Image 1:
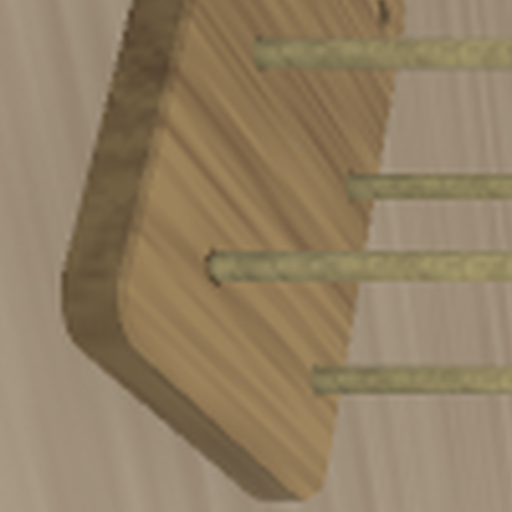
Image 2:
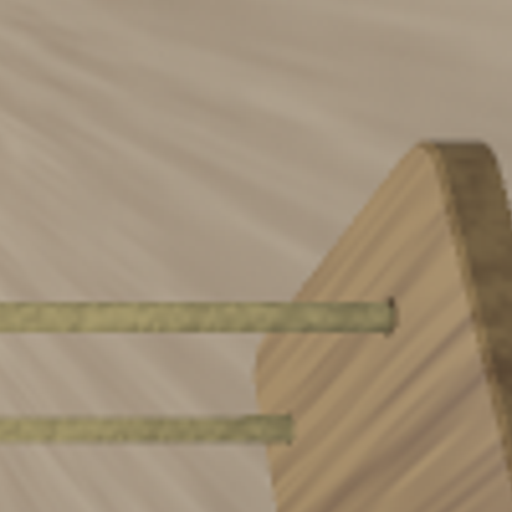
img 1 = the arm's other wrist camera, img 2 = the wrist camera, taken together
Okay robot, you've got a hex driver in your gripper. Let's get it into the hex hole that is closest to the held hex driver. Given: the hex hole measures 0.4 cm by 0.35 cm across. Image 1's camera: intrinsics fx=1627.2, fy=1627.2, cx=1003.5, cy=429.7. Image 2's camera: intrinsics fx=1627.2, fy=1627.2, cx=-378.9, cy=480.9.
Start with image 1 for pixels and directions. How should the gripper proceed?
It's lined up and straight, so guide it straight in.
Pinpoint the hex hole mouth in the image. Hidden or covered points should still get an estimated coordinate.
[214, 267]
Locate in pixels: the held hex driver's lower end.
[216, 266]
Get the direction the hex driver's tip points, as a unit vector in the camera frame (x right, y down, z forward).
[-1.00, 0.00, -0.01]
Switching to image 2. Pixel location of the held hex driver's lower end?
[387, 317]
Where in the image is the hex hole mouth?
[388, 316]
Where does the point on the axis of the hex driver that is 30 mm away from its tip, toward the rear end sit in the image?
[89, 317]
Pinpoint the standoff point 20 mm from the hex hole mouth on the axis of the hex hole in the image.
[190, 317]
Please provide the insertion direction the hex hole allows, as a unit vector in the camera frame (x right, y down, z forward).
[1.00, 0.00, 0.01]
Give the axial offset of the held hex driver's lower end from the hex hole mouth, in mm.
0 mm
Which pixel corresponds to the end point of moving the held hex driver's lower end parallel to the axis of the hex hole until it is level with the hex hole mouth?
[388, 317]
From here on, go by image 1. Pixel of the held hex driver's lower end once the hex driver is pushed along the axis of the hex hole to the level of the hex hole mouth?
[215, 266]
